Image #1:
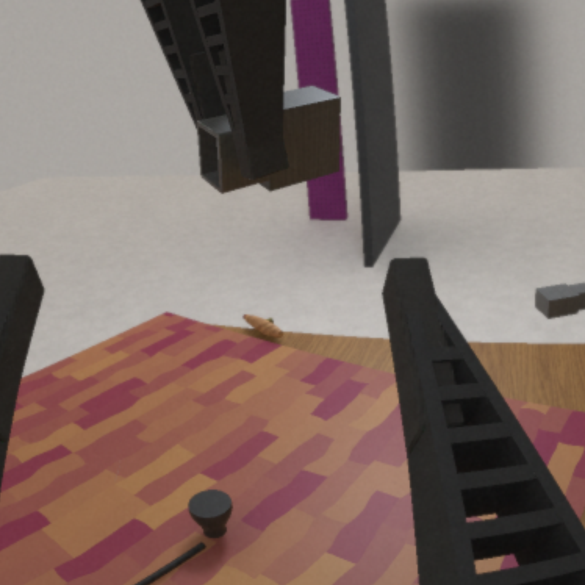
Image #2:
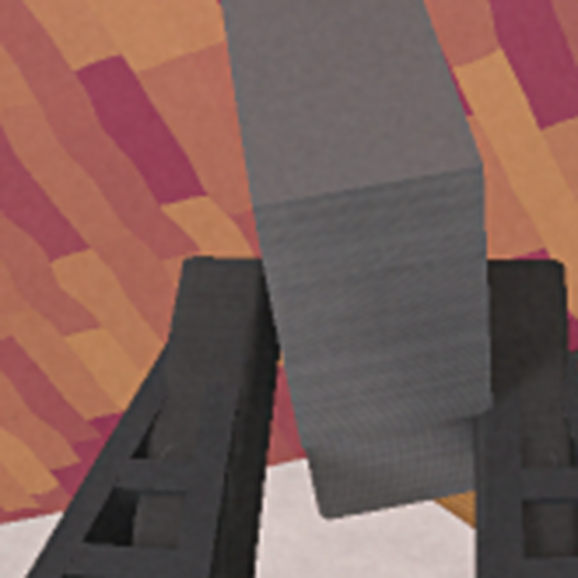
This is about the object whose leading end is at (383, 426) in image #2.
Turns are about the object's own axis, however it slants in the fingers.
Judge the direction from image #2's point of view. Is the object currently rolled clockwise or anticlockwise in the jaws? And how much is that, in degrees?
14° anticlockwise

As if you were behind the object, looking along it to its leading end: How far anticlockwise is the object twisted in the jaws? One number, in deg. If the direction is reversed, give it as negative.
14

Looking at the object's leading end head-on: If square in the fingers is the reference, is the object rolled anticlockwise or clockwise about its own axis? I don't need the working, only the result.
Clockwise
